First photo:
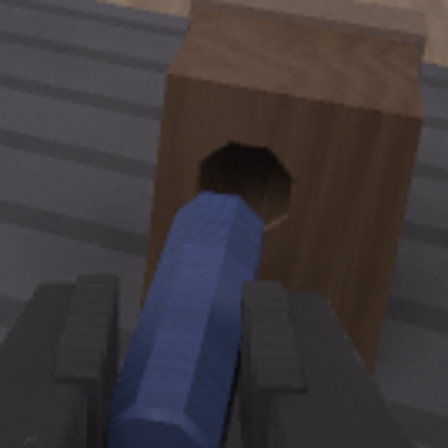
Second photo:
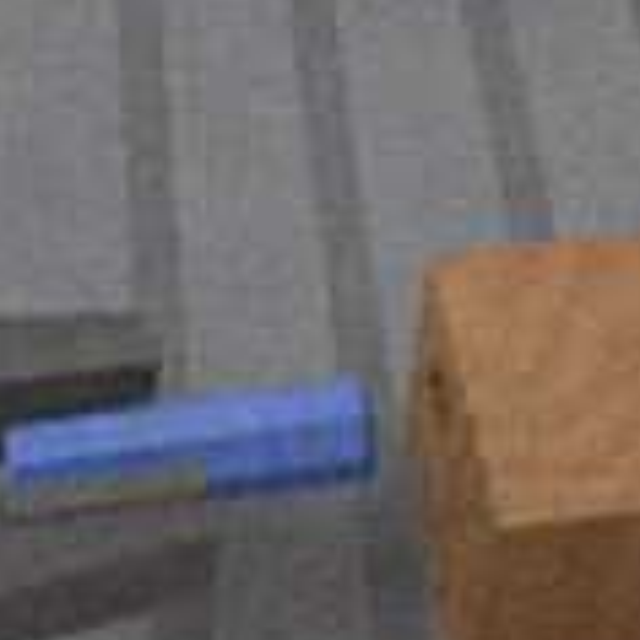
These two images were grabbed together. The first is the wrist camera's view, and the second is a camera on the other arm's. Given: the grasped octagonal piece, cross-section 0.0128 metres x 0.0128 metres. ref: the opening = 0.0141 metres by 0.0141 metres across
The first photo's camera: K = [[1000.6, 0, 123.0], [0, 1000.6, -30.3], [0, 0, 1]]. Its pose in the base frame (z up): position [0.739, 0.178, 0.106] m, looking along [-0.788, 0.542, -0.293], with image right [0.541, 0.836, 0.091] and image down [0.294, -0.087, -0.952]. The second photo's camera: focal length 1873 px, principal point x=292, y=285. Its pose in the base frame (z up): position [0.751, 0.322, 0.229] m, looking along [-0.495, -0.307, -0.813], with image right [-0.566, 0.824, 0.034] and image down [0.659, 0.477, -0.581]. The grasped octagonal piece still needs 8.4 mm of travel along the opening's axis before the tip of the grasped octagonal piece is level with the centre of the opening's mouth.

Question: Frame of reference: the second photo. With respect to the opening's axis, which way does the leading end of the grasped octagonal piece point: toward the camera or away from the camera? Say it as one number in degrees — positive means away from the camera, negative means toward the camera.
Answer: -3
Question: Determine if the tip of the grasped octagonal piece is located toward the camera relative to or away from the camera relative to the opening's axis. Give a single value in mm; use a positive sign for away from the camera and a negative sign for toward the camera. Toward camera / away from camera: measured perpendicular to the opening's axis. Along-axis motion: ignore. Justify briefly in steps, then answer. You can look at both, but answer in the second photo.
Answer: The second photo: leading end at x=368, y=426, opening at x=439, y=421
The first photo: leading end at x=220, y=228, opening at x=243, y=188
Let g be the gap along the axis, d the offset away from the second photo's camera, and s the offset downward in the second photo
s ≈ -0.5 mm
In the second photo it looks 8.9 mm out along the axis: 0.98 g + 0.19 d = 8.9
In the first photo it looks 6.5 mm out along the axis: 0.48 g + 0.8 d + 0.37 s = 6.5
Solving: g = 8.4 mm, d = 3.3 mm
So: +3.3
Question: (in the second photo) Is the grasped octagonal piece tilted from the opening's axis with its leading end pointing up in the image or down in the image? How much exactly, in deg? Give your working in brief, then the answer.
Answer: Leading end at x=368, y=426
30 mm back along its center line: x=130, y=461
If it were straight, that would be at x=130, y=455
The difference has a component of 5.9 px down in the image
At about 8.02 px/mm, that's 5.9 / 8.02 = 0.7 mm
Its tail end leans asin(0.7 / 30) = 1° that way, so its leading end points up in the image
So: up, 1°
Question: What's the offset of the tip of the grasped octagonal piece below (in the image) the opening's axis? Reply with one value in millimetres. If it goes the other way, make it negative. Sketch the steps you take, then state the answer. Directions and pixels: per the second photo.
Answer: Leading end at x=368, y=426, opening at x=439, y=421
Gap along the axis ≈ 8.4 mm
Pushed straight in, it lands at x=433, y=418
Its miss has a component of 3.6 px up in the image
Scale that way ≈ 7.94 px/mm
Offset = 3.6 / 7.94 = 0.5 mm
So: -0.5
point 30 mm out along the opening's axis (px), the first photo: x=215, y=300
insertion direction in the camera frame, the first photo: [0.23, -0.27, 0.94]
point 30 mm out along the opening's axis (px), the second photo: x=199, y=450
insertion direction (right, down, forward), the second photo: [0.99, -0.11, 0.12]
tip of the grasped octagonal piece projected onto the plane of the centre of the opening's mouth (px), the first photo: x=228, y=201
